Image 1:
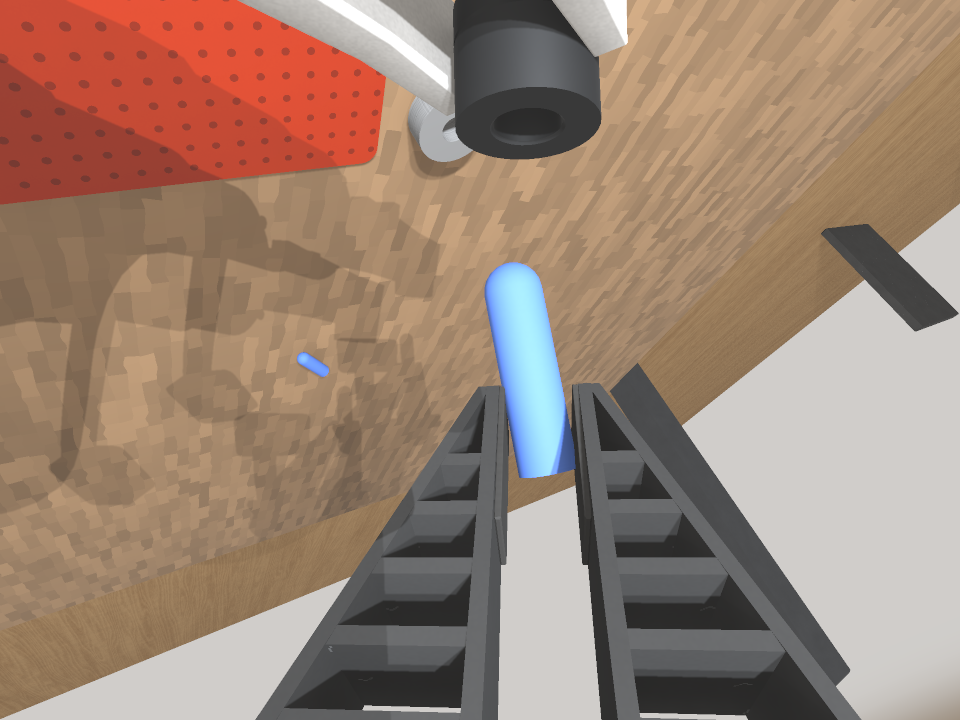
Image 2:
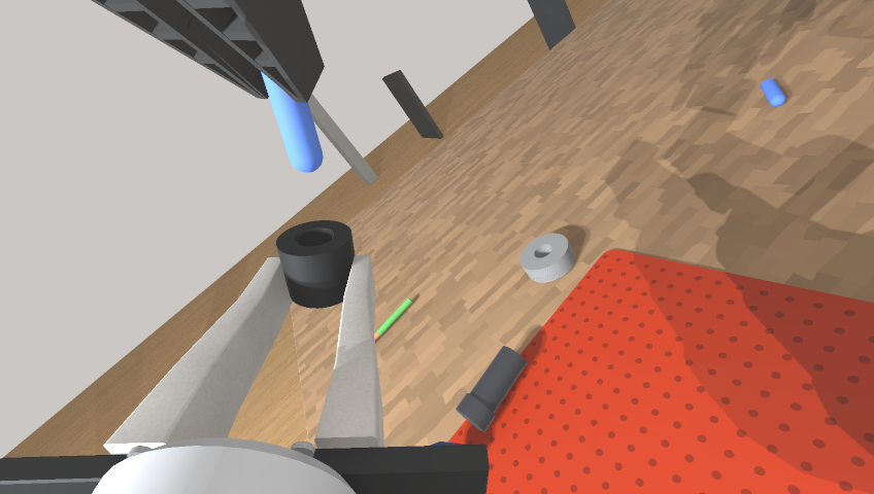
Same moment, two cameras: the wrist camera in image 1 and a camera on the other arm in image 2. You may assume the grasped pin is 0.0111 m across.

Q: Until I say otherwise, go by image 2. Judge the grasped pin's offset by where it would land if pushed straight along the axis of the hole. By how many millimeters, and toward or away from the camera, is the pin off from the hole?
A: 3.3 mm toward the camera.

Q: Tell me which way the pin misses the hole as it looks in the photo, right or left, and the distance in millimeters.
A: Right, 3.2 millimeters

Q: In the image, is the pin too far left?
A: No

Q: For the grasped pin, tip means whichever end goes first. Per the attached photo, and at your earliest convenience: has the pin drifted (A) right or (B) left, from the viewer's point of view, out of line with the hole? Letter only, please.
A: A

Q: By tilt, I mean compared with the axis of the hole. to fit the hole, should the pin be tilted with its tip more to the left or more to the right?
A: left

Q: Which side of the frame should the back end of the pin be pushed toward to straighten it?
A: Right

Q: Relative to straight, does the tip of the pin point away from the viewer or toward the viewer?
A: toward
